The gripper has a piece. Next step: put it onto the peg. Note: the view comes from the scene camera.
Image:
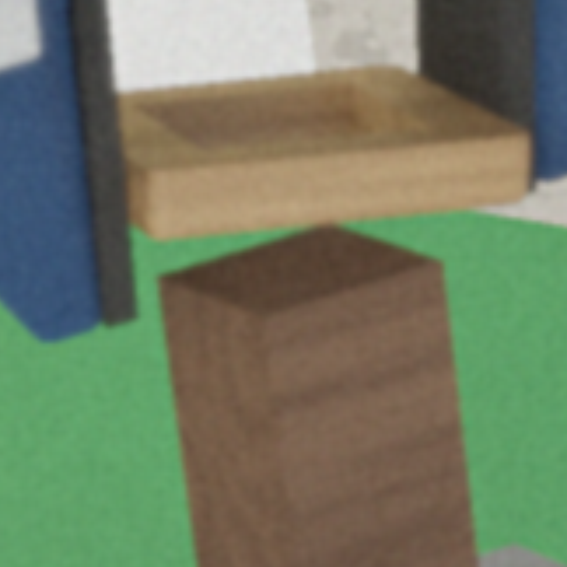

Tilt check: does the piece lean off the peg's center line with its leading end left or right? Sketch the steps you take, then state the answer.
Leading end at (278, 182)
10 mm back along its center line: (277, 20)
If it were straight, that would be at (257, 25)
The difference has a component of 19.8 px right
At about 17.17 px/mm, that's 19.8 / 17.17 = 1.2 mm
Its tail end leans asin(1.2 / 10) = 7° that way, so its leading end points left
Answer: left
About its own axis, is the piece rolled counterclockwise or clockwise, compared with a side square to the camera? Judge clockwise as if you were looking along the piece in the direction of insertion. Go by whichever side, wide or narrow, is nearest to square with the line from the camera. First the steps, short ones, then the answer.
Across its leading end, its midline runs from (93, 200) to (461, 163)
Square to the camera, that would run from (86, 186) to (474, 177)
So it's rolled about 19° counterclockwise
Answer: counterclockwise
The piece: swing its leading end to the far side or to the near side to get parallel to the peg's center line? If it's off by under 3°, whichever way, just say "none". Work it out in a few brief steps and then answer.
If it were straight, the piece would be seen about 73° from end-on
It's seen about 77° from end-on
Its tail end leans 77 - 73 = 4° to the far side, so its leading end points to the near side
Answer: far side
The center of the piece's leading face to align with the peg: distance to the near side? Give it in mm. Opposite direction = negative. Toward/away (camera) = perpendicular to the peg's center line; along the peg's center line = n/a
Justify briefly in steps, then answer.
Leading end at (278, 182), peg at (297, 267)
Gap along the axis ≈ 7.2 mm
Pushed straight on, it lands at (292, 292)
Its miss has a component of 24.1 px to the near side
Scale that way ≈ 5.06 px/mm
Offset = 24.1 / 5.06 = 4.8 mm
Answer: -4.8
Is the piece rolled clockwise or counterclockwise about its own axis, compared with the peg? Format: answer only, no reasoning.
clockwise
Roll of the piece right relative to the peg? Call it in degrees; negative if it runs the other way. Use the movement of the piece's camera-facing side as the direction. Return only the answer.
-13
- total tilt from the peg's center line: 8°
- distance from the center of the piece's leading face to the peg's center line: 4.8 mm
